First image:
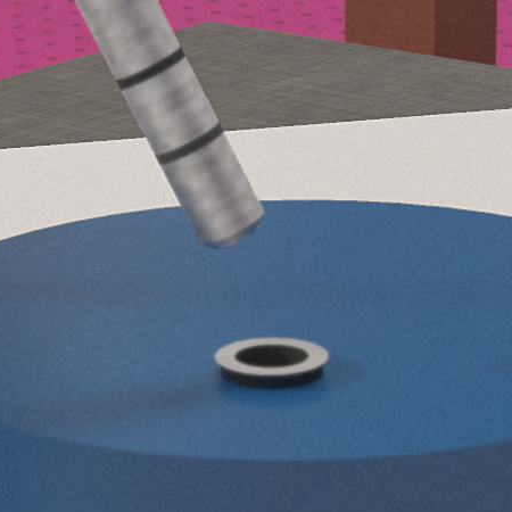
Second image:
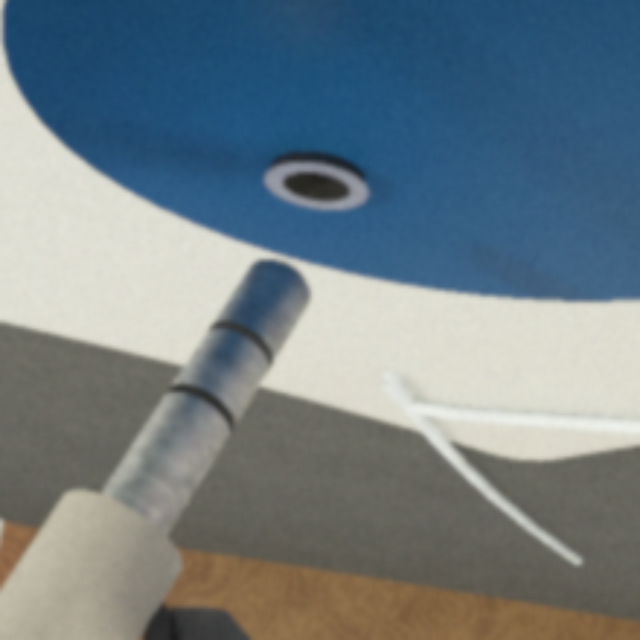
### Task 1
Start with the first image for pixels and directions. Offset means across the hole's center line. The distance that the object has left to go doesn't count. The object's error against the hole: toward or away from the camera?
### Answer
Away
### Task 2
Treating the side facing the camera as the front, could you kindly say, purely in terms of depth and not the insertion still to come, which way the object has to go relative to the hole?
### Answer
Toward the front
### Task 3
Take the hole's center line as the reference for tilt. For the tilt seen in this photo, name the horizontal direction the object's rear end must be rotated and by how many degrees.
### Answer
Right, 26°
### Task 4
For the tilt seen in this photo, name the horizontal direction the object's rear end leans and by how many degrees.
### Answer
Left, 26°
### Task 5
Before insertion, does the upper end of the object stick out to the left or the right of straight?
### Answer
left
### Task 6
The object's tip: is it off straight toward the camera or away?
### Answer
Toward, by 5°.
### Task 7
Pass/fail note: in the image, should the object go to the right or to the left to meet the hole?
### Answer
To the right
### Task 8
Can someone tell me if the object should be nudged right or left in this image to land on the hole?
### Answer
It should be nudged right.
